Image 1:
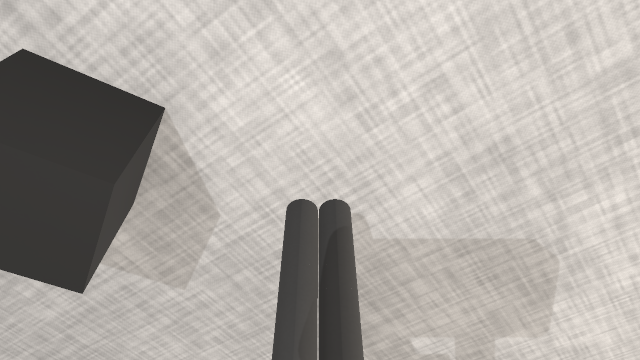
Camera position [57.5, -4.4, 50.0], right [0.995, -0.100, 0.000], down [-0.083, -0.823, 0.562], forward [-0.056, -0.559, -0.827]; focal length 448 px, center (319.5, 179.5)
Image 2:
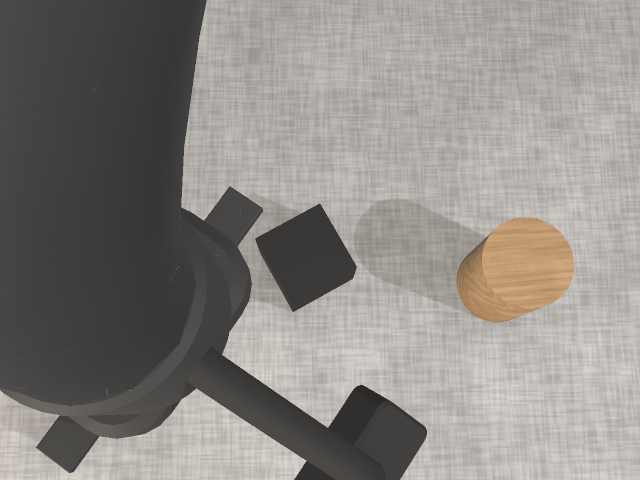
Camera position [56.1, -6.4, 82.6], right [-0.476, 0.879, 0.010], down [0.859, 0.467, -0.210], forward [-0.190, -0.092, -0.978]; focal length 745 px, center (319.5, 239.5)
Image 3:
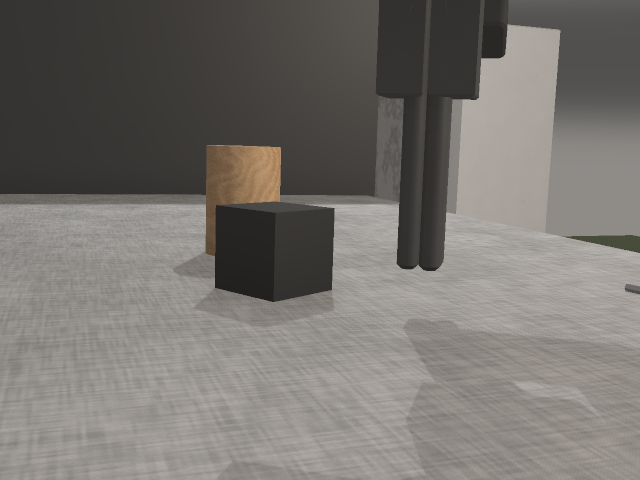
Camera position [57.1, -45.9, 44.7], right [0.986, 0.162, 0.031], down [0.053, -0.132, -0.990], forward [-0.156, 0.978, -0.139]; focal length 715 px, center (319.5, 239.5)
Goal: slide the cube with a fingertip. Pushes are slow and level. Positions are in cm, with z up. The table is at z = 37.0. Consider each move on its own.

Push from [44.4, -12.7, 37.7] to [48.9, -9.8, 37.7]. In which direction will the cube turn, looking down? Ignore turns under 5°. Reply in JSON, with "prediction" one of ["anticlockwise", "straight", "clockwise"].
{"prediction": "clockwise"}

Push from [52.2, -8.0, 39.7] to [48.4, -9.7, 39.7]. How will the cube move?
It slides, and turns counterclockwise by about 25° (seen from above).

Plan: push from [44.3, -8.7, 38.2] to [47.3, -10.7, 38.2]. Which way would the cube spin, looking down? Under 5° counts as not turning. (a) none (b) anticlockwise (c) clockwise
b

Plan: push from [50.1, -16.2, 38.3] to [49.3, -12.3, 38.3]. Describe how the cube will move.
It slides along with almost no turn.

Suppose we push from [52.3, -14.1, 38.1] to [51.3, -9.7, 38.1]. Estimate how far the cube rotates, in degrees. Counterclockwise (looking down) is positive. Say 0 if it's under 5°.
32

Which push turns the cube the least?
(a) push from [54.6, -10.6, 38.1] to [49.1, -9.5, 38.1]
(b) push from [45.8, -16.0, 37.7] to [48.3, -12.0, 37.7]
(b)

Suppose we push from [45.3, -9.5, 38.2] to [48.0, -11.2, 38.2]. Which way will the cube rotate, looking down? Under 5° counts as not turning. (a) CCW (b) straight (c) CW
a

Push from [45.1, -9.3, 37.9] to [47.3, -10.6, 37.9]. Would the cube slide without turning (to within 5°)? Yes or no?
No

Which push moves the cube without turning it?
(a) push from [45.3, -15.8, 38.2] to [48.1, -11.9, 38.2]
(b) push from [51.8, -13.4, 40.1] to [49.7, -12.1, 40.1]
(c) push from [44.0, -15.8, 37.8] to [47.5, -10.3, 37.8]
(a)
